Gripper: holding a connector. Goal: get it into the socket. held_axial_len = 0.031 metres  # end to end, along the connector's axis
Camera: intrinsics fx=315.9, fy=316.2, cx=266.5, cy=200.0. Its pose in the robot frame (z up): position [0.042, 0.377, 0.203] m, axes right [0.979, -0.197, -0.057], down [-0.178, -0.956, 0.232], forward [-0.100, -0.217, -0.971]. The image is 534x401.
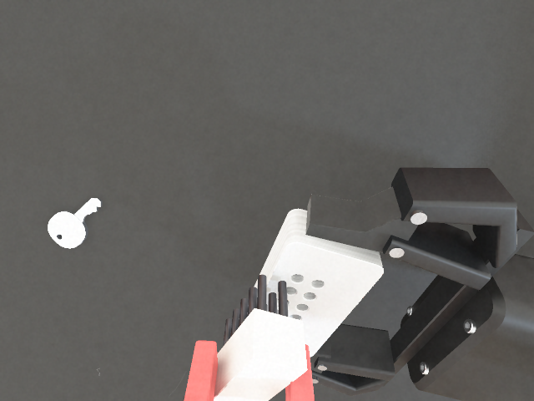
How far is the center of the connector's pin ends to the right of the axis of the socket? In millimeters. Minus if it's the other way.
-15.2
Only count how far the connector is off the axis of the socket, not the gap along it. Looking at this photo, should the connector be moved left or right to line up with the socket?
It should be moved right.
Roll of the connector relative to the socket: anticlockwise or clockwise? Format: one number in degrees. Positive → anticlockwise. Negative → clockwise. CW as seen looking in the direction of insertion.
-8.7
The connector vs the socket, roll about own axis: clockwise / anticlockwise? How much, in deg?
clockwise, 8.7 degrees
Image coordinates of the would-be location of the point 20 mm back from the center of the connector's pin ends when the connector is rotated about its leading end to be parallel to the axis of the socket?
[246, 354]
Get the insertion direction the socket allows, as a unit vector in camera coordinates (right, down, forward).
[0.10, -0.61, 0.79]
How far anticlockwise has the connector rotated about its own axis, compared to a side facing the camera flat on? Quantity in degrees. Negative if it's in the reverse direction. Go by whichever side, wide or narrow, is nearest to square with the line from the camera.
-22.9
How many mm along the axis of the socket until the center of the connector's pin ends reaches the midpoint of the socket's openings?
2.4 mm
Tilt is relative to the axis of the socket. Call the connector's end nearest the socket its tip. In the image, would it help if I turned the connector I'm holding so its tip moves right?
Yes
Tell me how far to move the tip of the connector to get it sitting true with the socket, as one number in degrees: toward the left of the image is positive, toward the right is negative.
-5.5°
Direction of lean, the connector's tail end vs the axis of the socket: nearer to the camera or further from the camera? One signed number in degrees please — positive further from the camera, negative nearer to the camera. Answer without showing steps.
+1.3
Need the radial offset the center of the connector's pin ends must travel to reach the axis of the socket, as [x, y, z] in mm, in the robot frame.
[14.0, -6.3, -0.8]
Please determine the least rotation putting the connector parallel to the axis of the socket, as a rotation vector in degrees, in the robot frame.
[-3, -4, -2]
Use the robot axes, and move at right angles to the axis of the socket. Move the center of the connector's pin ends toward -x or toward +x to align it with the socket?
+x
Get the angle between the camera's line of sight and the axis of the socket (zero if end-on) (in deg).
55.9 degrees
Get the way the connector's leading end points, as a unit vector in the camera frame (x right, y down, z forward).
[0.00, -0.63, 0.77]
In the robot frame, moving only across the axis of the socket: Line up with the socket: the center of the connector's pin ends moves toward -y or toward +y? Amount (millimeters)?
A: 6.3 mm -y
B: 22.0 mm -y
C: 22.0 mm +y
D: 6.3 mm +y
A
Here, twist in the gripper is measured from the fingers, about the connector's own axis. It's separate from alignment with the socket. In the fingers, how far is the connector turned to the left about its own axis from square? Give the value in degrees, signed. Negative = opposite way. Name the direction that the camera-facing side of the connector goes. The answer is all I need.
-22.6
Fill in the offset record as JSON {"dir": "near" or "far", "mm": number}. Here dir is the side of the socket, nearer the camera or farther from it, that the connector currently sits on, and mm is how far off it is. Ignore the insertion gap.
{"dir": "near", "mm": 2.5}
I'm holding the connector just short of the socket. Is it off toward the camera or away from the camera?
It's off toward the camera.
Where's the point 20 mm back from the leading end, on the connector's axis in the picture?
[252, 355]
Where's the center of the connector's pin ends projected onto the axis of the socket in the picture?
[292, 311]
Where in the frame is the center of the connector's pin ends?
[254, 303]
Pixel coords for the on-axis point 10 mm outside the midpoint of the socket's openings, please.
[291, 329]
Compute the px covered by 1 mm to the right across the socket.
2.5
